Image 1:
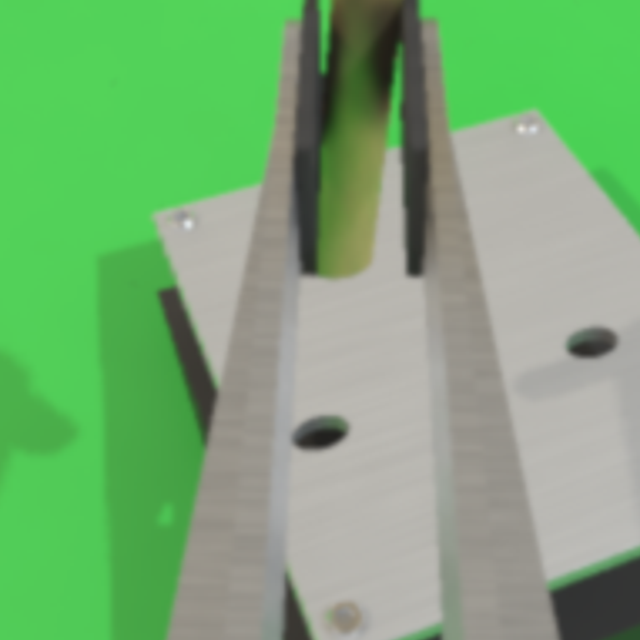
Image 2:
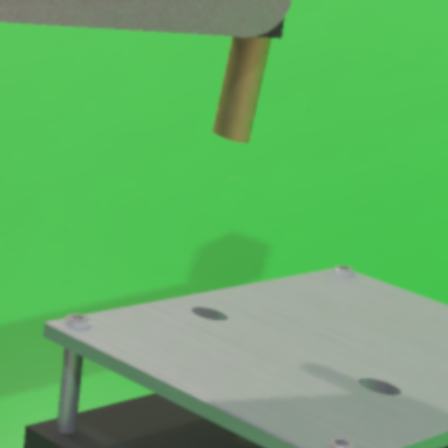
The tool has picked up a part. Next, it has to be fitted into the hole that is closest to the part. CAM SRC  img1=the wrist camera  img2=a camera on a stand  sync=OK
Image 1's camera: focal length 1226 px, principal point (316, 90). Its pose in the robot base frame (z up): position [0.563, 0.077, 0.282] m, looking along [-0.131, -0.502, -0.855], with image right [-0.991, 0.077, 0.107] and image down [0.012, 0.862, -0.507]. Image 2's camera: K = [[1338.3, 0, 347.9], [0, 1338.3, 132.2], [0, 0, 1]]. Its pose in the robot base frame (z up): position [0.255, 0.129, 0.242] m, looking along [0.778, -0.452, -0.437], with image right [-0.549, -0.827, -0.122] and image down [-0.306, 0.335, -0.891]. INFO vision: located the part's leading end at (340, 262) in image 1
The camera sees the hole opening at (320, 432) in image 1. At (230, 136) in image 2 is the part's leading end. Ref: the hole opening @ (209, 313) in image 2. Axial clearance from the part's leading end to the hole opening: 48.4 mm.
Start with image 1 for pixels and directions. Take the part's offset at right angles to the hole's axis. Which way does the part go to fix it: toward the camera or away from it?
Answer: Away from the camera, 2 mm.
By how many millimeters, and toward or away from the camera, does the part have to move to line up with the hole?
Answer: 2 mm away from the camera.
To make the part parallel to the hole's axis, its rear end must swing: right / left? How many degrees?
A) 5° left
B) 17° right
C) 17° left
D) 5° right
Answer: A
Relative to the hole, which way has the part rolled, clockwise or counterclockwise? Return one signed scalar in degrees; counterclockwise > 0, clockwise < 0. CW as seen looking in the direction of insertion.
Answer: +3
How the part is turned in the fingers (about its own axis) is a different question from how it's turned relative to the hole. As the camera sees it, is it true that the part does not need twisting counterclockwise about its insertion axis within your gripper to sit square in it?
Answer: Yes
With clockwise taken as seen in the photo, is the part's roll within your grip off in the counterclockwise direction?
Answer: Yes
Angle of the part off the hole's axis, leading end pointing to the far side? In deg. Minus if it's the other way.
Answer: -4
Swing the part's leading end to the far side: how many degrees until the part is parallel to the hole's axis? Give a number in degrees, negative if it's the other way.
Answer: +4
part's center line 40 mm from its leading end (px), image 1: (361, 59)
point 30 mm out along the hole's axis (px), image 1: (316, 328)
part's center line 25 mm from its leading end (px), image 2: (251, 40)
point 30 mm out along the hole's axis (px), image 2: (222, 202)
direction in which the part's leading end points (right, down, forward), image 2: [-0.22, 0.95, 0.21]
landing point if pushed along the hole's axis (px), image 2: (209, 319)
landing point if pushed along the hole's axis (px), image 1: (343, 440)
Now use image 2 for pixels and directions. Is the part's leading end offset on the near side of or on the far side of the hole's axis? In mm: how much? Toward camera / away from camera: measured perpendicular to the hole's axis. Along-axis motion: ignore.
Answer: near side, 5 mm
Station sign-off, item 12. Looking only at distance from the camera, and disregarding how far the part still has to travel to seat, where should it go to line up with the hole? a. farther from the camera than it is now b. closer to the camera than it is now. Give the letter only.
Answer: a
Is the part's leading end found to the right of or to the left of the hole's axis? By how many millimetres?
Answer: 0 mm
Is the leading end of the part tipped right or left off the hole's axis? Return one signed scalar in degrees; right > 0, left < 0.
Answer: -5
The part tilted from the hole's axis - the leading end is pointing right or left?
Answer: left
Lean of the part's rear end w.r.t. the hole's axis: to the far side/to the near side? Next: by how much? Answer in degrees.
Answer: near side, 3°
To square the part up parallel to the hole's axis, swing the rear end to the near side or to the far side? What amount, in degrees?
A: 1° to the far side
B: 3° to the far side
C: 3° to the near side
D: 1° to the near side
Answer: B
